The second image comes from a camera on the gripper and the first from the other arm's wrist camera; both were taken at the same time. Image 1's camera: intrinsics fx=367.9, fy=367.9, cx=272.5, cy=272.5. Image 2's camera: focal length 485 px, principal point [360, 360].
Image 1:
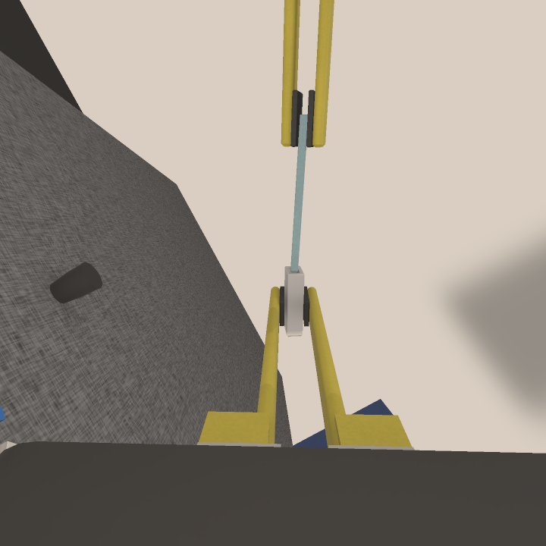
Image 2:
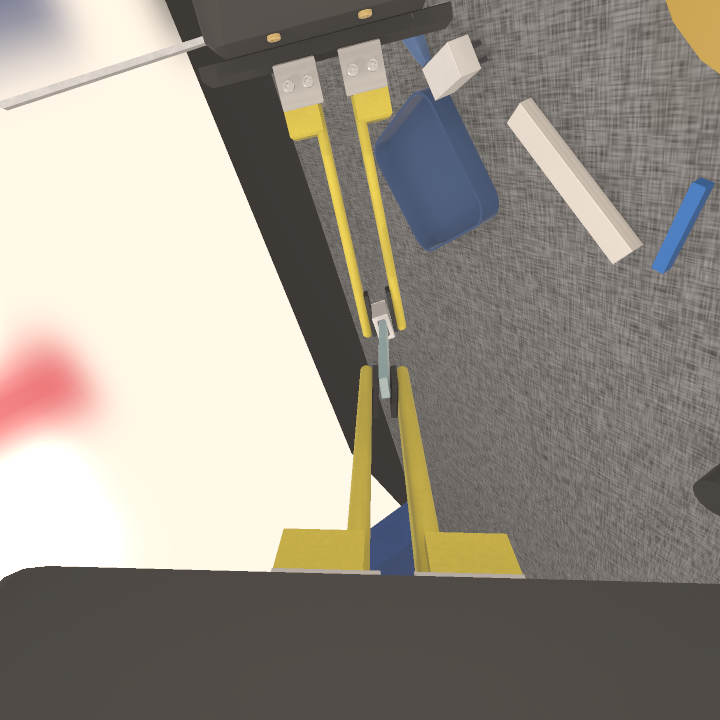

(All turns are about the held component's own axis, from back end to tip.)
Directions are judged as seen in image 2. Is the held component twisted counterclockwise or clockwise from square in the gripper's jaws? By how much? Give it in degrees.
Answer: counterclockwise, 9°
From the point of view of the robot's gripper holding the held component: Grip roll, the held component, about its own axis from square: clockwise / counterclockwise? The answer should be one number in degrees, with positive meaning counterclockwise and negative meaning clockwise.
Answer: 9
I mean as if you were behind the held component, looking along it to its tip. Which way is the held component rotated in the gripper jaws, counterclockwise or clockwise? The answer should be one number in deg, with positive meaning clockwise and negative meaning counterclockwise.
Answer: -9
